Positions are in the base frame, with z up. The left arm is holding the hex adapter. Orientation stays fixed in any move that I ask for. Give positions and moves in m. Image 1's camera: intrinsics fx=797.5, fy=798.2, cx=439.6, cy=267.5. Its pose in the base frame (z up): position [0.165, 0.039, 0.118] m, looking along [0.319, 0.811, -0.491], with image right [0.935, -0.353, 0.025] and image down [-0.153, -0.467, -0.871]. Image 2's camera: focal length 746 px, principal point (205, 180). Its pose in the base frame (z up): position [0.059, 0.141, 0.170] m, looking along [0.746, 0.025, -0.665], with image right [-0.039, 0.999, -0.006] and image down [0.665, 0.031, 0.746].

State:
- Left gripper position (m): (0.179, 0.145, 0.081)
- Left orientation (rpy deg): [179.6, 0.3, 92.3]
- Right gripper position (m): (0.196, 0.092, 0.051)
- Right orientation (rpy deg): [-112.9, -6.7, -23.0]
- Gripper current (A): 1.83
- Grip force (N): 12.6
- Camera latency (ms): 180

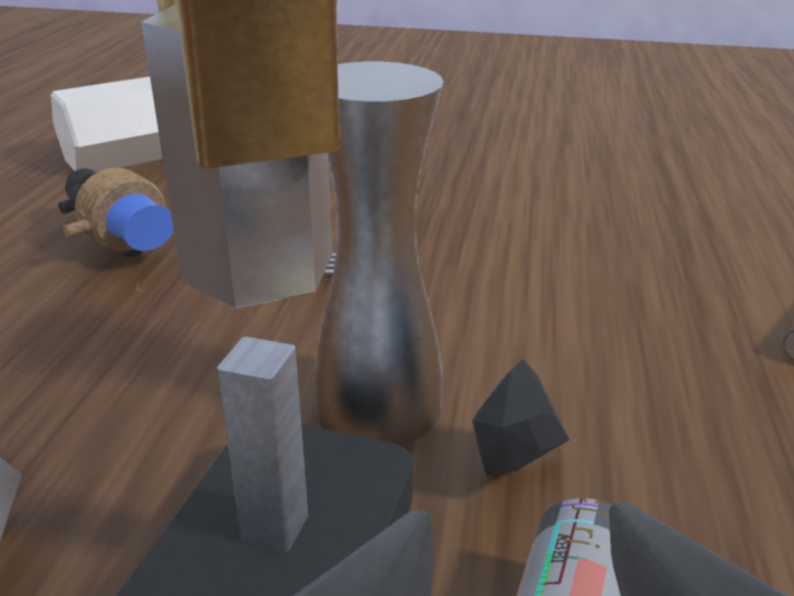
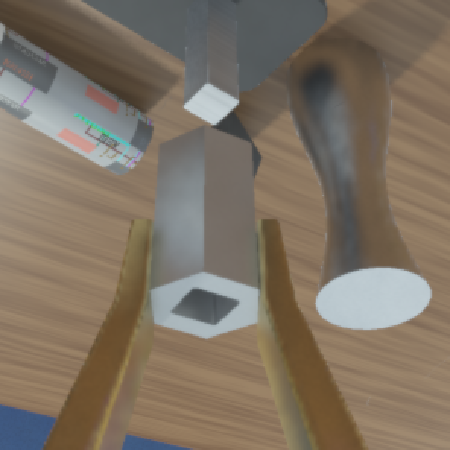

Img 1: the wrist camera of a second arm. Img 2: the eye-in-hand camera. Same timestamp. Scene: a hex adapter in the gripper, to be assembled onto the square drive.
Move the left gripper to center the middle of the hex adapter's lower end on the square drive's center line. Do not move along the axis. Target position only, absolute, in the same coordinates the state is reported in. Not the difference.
(0.177, 0.146, 0.081)
